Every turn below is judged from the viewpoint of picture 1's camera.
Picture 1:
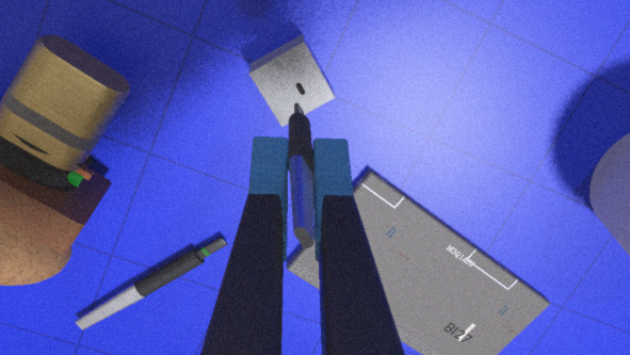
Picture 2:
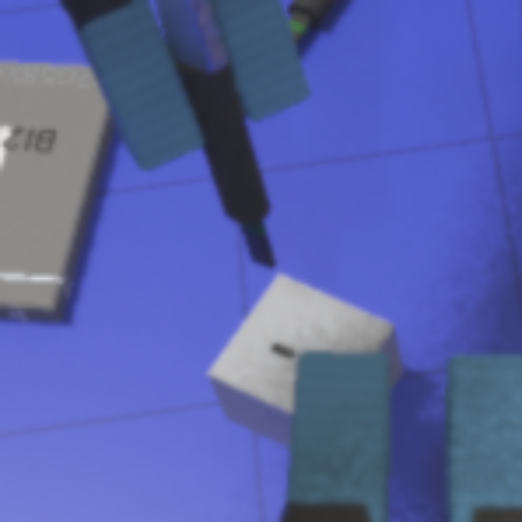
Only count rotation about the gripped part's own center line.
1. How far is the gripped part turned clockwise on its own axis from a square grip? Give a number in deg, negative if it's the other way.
-31
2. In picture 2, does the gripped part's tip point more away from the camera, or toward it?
away
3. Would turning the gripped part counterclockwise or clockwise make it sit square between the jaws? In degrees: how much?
clockwise, 31°
